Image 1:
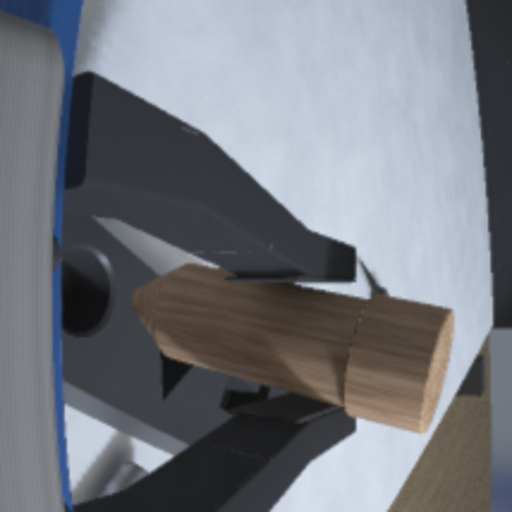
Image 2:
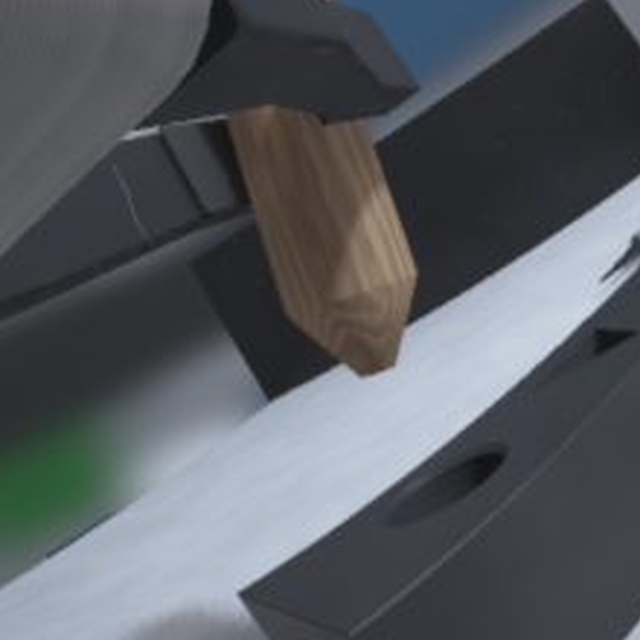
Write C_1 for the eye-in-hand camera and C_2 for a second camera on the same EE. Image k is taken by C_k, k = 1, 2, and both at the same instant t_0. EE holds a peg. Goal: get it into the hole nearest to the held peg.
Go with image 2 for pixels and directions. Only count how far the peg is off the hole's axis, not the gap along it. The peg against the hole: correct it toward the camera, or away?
away

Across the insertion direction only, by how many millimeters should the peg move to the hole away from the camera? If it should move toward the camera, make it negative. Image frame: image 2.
+2.8 mm

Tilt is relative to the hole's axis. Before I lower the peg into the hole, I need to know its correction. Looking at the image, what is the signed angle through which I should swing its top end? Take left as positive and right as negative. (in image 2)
13°
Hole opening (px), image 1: x=83, y=290
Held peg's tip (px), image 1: x=139, y=299
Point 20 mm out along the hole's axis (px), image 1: x=124, y=290
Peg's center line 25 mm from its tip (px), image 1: x=208, y=316
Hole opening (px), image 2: x=442, y=484
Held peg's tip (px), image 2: x=377, y=371
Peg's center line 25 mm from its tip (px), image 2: x=339, y=256
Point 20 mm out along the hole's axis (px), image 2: x=393, y=407
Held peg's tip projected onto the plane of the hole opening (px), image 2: x=449, y=484
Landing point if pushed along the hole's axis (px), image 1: x=79, y=298

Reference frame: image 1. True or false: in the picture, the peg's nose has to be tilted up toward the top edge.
False

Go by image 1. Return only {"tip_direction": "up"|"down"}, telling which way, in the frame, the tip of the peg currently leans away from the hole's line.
{"tip_direction": "up"}
